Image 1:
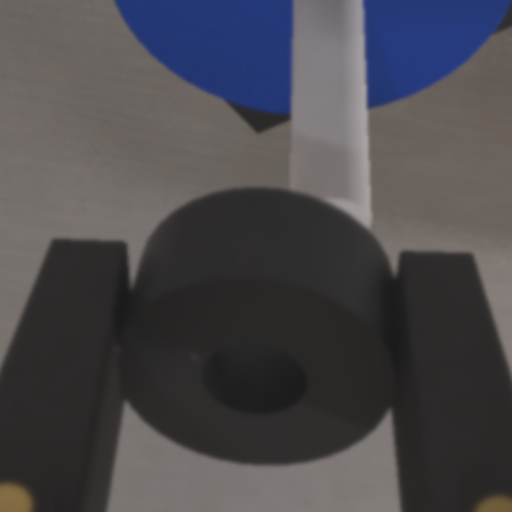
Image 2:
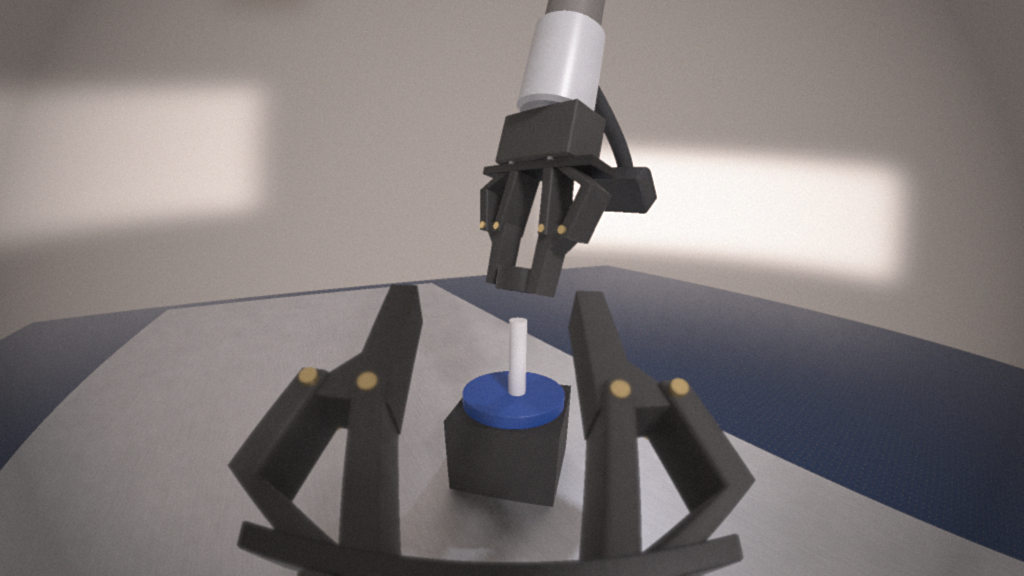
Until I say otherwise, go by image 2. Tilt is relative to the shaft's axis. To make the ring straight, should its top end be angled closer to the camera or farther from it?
It should be angled closer to the camera.
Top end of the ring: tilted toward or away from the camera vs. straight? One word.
away
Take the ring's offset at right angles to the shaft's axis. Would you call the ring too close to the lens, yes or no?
No
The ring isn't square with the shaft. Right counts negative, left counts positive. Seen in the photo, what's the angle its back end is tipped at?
-8°
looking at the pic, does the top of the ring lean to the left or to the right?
right
